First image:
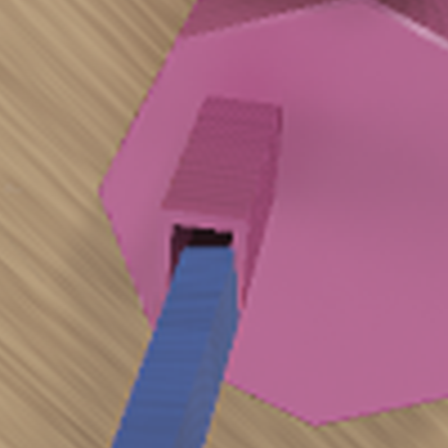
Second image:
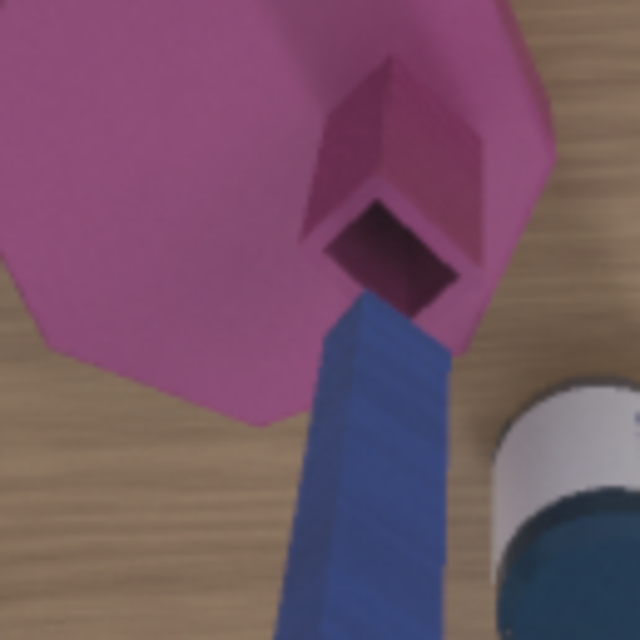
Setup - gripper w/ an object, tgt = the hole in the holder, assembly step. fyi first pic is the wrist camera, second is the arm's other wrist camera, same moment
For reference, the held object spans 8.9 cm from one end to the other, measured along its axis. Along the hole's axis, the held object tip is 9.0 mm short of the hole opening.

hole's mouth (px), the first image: (199, 268)
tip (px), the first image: (212, 285)
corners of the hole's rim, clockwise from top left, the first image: (172, 223), (232, 231), (226, 311), (167, 303)
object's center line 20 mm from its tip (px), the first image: (184, 368)
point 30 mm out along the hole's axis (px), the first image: (157, 390)
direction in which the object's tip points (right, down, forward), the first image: [0.04, -0.49, 0.87]
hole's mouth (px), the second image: (391, 263)
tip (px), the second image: (387, 341)
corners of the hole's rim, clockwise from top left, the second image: (321, 249), (377, 197), (461, 276), (405, 327)
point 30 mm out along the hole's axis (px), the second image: (376, 413)
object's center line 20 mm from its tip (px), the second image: (377, 449)
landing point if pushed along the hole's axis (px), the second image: (391, 300)
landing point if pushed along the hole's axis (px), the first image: (222, 251)
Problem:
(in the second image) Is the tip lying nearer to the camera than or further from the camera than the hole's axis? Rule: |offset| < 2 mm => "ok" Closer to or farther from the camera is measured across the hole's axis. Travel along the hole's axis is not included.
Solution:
further
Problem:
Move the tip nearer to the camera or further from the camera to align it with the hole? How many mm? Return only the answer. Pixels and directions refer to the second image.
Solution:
4 mm nearer
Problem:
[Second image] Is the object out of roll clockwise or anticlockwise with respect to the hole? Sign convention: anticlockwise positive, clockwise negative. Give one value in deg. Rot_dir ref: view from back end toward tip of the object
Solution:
7
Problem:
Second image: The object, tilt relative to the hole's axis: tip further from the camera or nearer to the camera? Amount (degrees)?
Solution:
0°
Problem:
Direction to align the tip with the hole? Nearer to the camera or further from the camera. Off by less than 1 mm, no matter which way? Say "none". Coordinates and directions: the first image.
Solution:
further
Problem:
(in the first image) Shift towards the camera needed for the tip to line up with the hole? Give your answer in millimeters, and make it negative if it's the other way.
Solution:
-3
